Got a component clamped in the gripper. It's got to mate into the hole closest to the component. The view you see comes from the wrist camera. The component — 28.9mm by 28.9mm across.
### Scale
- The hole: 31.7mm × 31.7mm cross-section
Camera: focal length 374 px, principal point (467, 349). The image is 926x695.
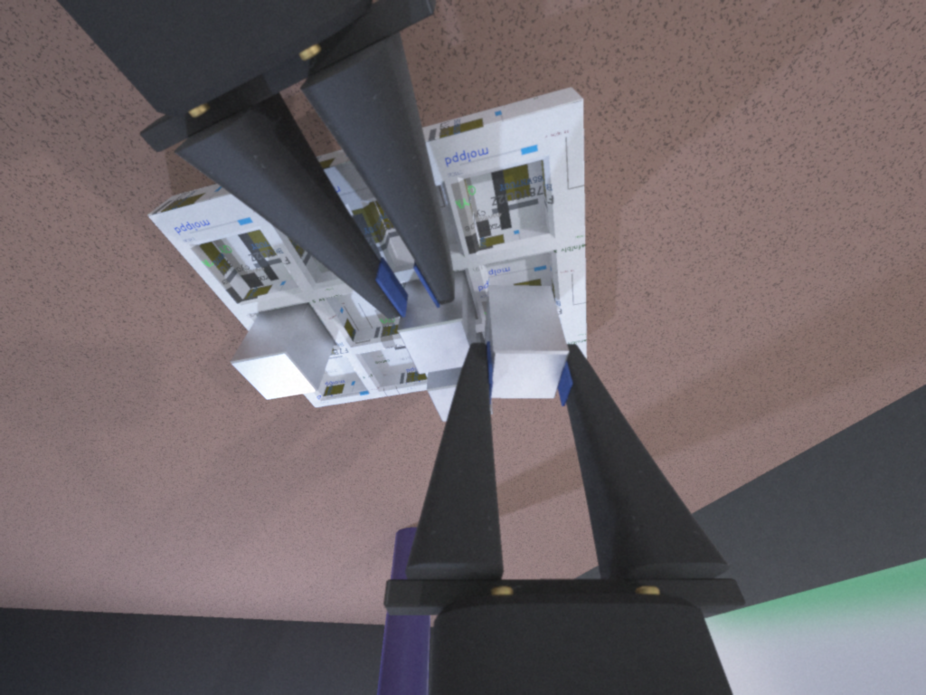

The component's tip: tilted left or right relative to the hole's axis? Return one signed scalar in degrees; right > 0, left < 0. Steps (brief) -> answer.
Tip at (515, 309)
30 mm back along its center line: (522, 352)
If it were straight, that would be at (522, 352)
The difference has a component of 0.0 px left
At about 2.33 px/mm, that's 0.0 / 2.33 = 0.0 mm
Its back end leans asin(0.0 / 30) = 0° that way
So: 0
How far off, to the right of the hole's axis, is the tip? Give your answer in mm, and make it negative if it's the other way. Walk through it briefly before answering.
Tip at (515, 309), hole at (522, 288)
Gap along the axis ≈ 8.5 mm
Pushed straight in, it lands at (513, 298)
Its miss has a component of 9.7 px left
Scale that way ≈ 2.02 px/mm
Offset = 9.7 / 2.02 = 4.8 mm
So: -4.8
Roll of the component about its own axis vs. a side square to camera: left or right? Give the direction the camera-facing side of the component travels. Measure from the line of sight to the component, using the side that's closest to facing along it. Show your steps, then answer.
Across its tip, its midline runs from (487, 308) to (543, 309)
Square to the camera, that would run from (488, 313) to (543, 304)
So it's rolled about 14° right
So: Right
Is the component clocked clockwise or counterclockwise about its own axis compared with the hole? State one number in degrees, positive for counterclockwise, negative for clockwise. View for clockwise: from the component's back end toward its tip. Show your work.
Across its tip, its midline runs from (487, 308) to (543, 309)
Matched to the hole, that would run from (488, 314) to (543, 303)
So it's rolled about 15° clockwise
So: -15
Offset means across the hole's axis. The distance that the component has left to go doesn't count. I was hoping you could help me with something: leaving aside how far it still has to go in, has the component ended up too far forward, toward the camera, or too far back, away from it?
back
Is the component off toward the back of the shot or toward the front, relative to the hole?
Toward the back
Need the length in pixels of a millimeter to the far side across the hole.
1.6
